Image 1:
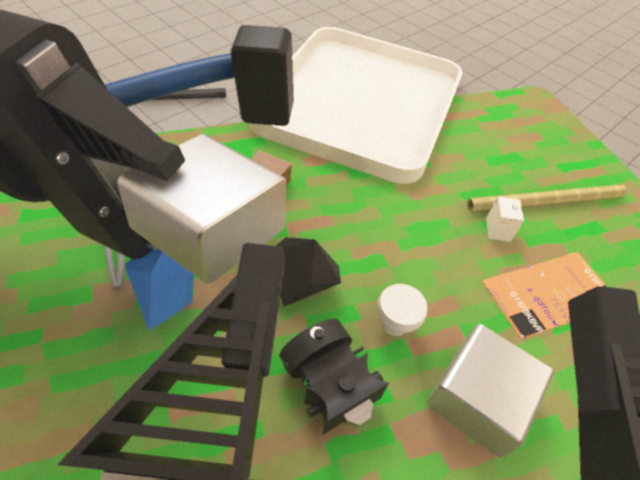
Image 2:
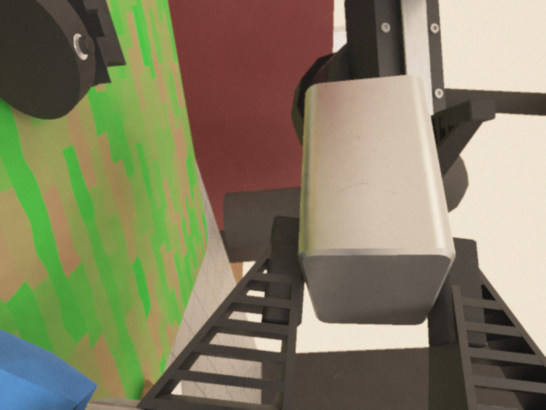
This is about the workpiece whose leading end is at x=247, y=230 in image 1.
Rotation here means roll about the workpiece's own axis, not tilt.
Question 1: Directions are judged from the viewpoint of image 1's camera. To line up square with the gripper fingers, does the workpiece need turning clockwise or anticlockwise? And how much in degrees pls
anticlockwise, 15 degrees
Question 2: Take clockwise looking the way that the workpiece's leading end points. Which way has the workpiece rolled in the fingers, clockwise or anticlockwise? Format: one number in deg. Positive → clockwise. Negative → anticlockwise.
-15
